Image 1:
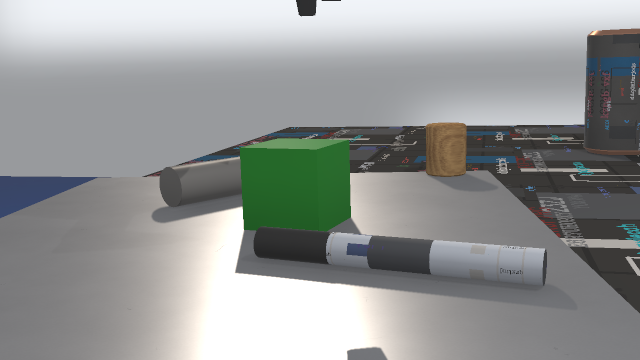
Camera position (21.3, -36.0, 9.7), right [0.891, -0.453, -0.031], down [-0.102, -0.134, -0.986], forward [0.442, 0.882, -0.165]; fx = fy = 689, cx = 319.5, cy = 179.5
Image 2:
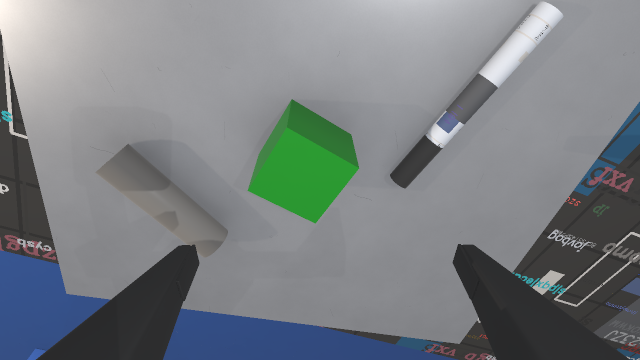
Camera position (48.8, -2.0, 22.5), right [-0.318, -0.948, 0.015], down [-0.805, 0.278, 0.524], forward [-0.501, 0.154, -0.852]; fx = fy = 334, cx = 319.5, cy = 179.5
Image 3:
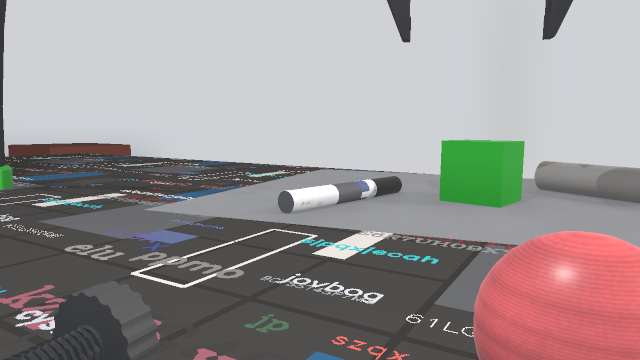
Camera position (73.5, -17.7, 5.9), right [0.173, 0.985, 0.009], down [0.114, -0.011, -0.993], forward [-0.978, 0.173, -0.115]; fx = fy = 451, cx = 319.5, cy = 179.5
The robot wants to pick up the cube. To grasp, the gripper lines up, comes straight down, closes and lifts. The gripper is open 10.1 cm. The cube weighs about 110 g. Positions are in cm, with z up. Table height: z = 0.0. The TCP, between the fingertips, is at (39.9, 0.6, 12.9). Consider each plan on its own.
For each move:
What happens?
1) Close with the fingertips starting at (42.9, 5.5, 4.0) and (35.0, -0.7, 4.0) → It's held firmly, and lifts cleanly.
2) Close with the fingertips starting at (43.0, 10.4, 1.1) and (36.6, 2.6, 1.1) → A finger hits the cube on the way in.
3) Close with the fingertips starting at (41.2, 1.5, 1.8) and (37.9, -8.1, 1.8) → A finger hits the cube on the way in.
